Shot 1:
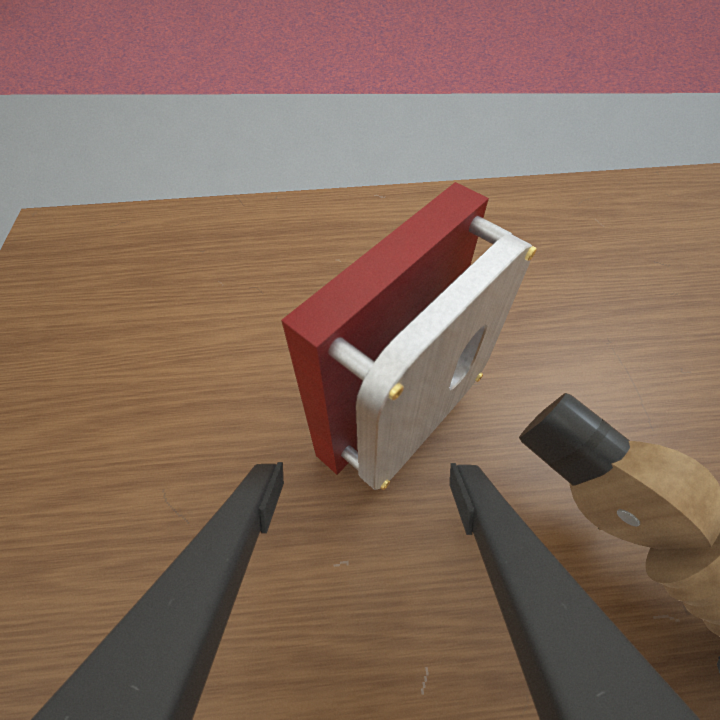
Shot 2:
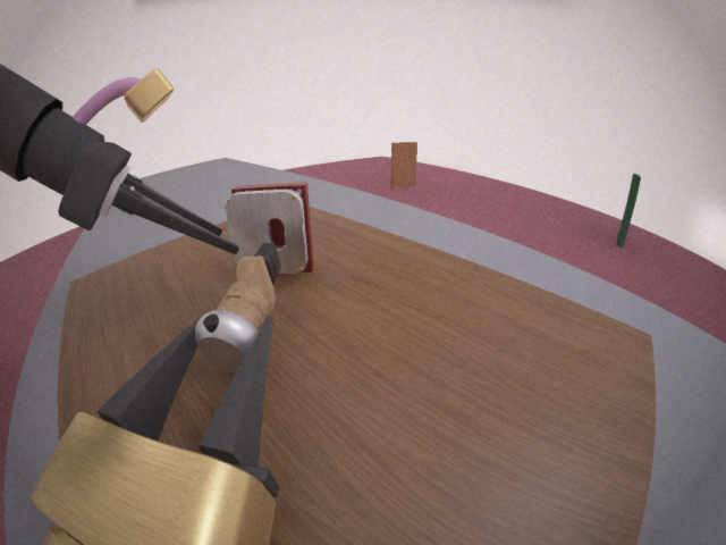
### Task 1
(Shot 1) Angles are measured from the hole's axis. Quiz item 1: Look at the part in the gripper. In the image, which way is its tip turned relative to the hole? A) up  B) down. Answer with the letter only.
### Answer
A
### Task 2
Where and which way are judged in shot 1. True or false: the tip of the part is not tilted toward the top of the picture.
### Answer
False
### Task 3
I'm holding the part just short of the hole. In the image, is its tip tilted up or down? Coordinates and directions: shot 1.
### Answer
Up
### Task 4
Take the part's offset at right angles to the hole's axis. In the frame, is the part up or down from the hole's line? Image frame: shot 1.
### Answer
It's down from the line in the frame.
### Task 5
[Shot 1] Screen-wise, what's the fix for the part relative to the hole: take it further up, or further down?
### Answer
Take it further up on the screen.
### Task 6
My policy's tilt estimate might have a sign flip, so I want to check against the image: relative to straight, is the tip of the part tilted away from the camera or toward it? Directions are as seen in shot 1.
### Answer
The tip is tilted toward the camera.
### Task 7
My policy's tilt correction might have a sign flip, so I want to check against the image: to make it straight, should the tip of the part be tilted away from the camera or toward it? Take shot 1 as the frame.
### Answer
The tip should be tilted away from the camera.
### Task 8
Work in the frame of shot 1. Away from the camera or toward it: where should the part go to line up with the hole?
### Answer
Toward it
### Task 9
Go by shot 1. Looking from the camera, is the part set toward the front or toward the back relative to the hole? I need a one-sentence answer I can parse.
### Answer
It is set toward the back.
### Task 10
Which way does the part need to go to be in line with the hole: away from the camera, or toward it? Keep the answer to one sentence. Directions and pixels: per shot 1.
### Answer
It needs to go toward the camera.
